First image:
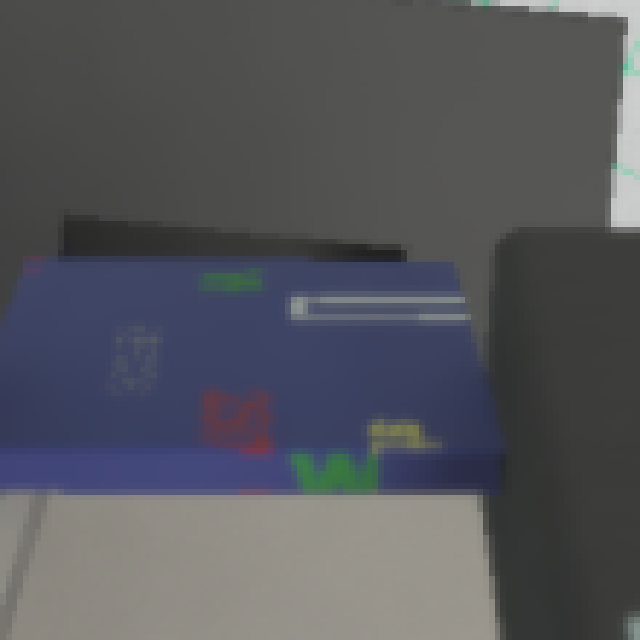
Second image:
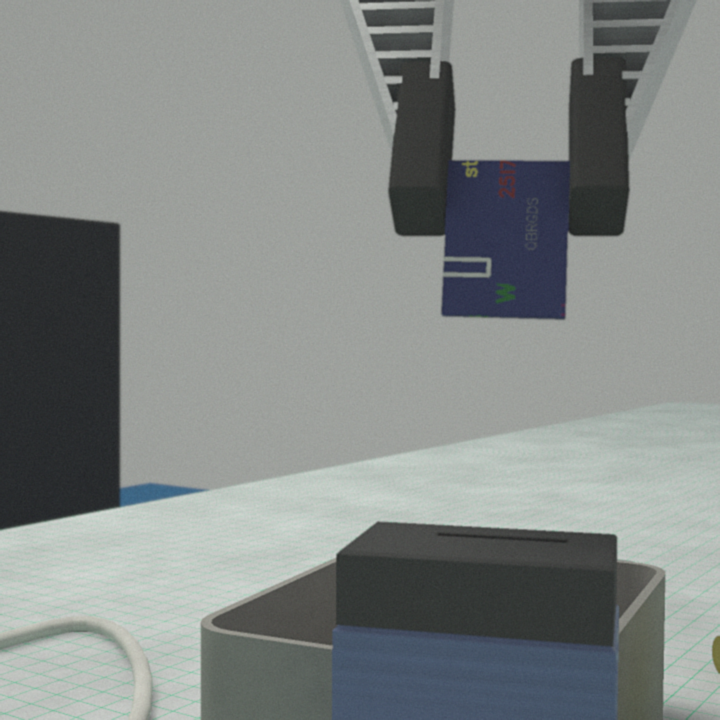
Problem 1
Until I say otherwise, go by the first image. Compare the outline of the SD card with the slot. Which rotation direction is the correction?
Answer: Clockwise
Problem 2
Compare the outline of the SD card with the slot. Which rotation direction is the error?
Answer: Counterclockwise
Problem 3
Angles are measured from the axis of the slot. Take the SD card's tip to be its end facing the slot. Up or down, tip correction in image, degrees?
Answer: Down 14°
